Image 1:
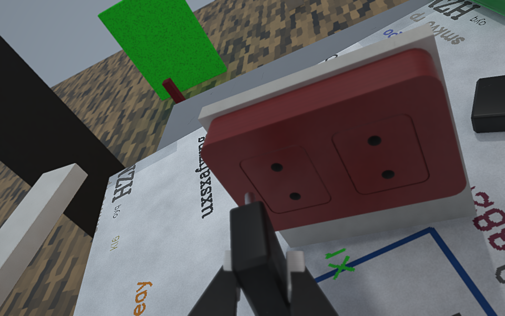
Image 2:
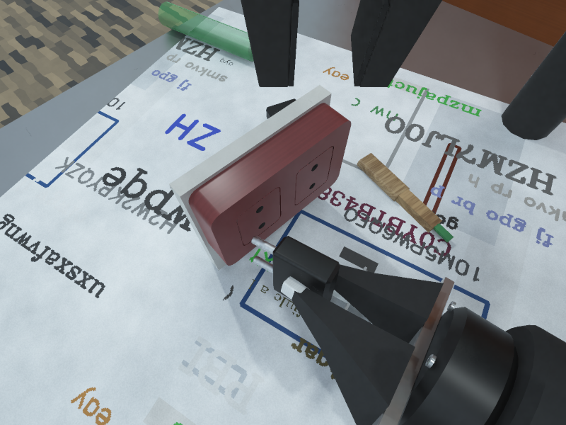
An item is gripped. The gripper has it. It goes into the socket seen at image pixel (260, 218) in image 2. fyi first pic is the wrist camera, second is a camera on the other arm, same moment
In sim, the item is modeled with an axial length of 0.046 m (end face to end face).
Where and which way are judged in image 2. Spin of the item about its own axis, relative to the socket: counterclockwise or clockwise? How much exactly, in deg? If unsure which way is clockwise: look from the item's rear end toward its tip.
clockwise, 10 degrees

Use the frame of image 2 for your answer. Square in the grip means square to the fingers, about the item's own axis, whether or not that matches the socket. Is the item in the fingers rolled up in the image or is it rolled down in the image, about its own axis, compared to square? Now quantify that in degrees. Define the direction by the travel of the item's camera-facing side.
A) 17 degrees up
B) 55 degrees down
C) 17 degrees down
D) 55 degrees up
C

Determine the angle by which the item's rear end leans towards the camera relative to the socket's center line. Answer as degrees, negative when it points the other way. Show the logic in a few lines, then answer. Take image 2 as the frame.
If it were straight, the item would be seen about 70° from end-on
It's seen about 69° from end-on
Its rear end leans 70 - 69 = 1° closer to the camera, so its tip points farther from the camera
Answer: +1
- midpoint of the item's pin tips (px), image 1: [256, 212]
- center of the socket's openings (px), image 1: [286, 182]
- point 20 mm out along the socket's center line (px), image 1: [282, 218]
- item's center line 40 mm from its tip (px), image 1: [265, 286]
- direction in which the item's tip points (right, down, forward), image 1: [-0.07, -0.52, 0.85]
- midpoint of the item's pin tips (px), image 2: [253, 249]
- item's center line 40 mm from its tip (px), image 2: [319, 286]
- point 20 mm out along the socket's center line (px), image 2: [285, 242]
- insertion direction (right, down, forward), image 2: [-0.66, -0.65, 0.37]
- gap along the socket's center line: 10.8 mm
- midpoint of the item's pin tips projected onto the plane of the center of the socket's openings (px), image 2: [241, 235]
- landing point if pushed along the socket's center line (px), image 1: [259, 193]
